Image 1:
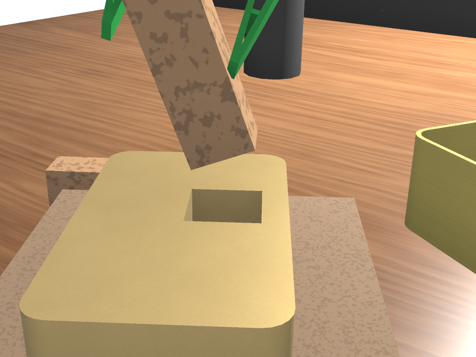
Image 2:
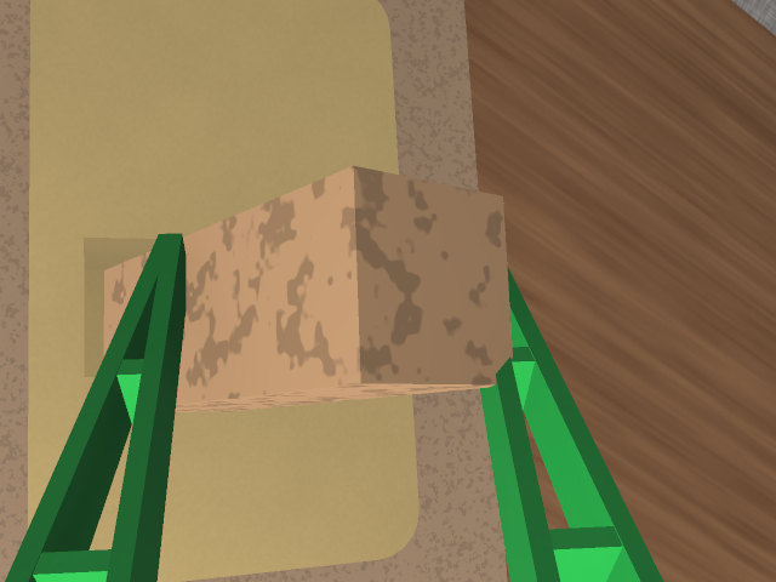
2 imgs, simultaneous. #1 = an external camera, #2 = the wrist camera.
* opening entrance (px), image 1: [224, 205]
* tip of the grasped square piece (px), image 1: [225, 148]
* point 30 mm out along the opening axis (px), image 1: [225, 119]
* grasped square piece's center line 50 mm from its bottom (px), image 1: [170, 4]
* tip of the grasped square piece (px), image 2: [170, 343]
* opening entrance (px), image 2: [156, 306]
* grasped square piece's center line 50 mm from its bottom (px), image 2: [360, 299]
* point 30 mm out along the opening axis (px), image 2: [175, 276]
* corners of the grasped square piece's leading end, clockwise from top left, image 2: [104, 270], [229, 281], [230, 411], [102, 413]
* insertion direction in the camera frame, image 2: [-0.33, 0.16, 0.93]
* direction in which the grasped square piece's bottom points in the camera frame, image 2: [-0.64, 0.15, 0.76]
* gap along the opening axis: 17.0 mm
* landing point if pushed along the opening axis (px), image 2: [159, 353]
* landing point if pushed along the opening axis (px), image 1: [225, 194]
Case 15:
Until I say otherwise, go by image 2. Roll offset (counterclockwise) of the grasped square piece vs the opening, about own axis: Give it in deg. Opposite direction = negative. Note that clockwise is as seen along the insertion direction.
-1.1
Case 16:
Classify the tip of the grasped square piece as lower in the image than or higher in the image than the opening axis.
lower
